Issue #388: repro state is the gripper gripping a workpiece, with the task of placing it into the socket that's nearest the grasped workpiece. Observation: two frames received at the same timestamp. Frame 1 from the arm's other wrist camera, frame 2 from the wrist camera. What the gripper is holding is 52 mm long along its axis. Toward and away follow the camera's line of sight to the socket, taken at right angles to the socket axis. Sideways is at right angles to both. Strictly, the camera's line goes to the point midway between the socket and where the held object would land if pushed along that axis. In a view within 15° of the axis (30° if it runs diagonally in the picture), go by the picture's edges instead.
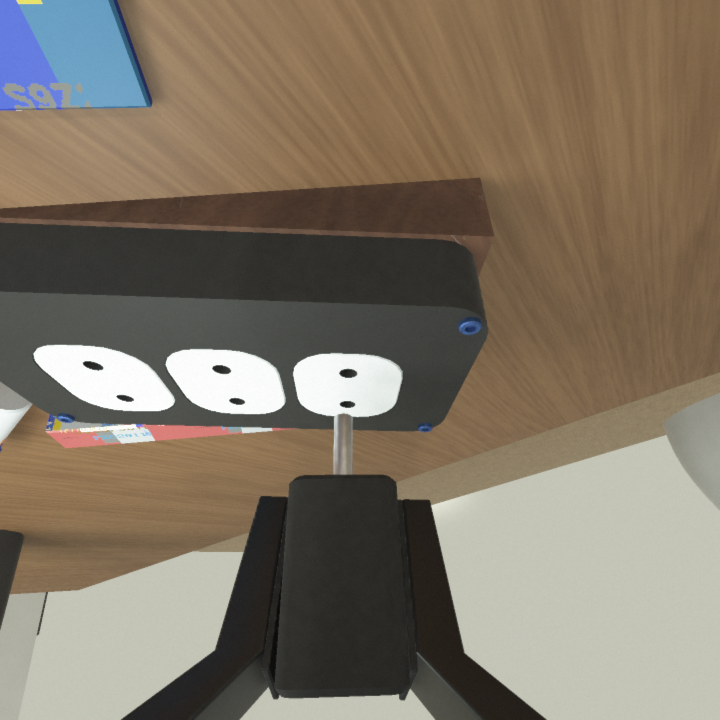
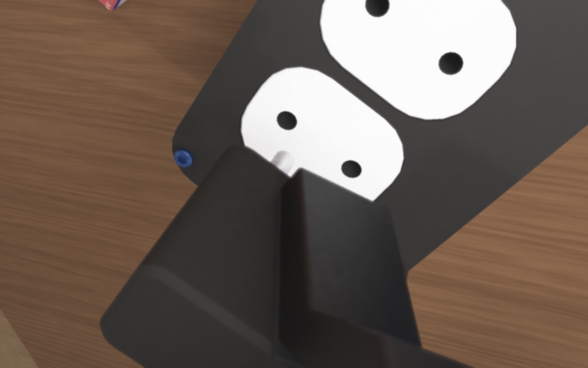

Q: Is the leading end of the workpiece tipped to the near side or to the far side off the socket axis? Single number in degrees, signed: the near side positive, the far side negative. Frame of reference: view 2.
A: +2
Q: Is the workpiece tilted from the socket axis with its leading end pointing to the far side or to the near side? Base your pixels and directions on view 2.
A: Near side
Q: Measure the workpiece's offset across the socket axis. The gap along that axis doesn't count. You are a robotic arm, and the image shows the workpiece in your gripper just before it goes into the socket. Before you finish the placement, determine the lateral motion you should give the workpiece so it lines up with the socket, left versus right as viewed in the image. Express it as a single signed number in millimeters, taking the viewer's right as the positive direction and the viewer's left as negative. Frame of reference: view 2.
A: -4.0 mm
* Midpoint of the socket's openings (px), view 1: (347, 390)
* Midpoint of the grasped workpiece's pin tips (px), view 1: (343, 430)
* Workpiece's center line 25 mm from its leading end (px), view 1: (342, 532)
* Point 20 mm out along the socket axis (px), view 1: (345, 456)
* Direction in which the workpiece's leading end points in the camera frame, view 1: [-0.02, -0.84, 0.54]
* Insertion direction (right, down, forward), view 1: [0.01, -0.84, 0.54]
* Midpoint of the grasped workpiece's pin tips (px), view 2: (320, 184)
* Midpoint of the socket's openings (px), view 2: (319, 145)
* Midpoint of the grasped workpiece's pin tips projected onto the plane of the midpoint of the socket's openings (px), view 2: (334, 152)
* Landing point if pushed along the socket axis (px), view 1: (344, 383)
